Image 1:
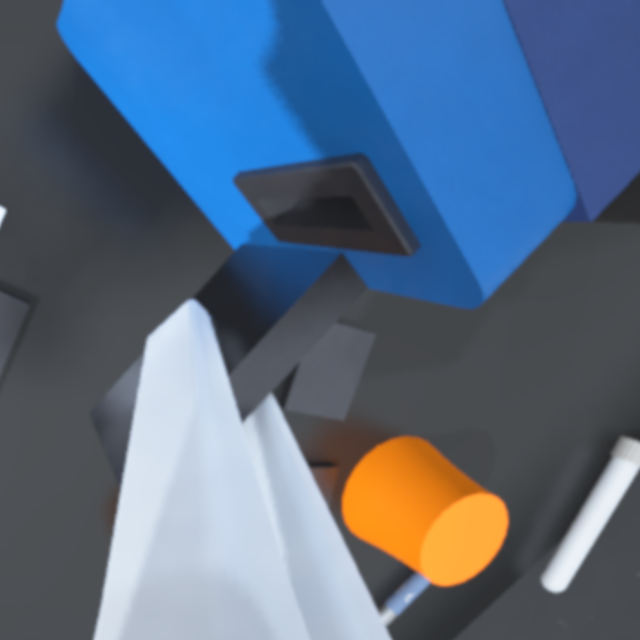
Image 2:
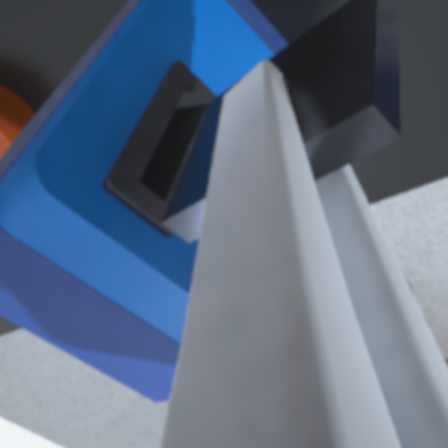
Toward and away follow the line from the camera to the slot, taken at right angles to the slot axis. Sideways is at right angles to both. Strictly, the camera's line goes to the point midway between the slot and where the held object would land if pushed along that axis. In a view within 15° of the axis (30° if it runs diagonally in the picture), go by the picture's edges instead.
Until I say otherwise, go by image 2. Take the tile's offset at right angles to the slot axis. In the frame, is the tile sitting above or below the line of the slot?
Below
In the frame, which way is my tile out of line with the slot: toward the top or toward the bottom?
bottom
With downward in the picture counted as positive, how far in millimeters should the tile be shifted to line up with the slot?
-7.9 mm
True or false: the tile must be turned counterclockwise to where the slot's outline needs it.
False
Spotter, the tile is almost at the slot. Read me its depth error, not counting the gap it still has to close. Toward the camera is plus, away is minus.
+13.7 mm
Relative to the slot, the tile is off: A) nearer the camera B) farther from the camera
A
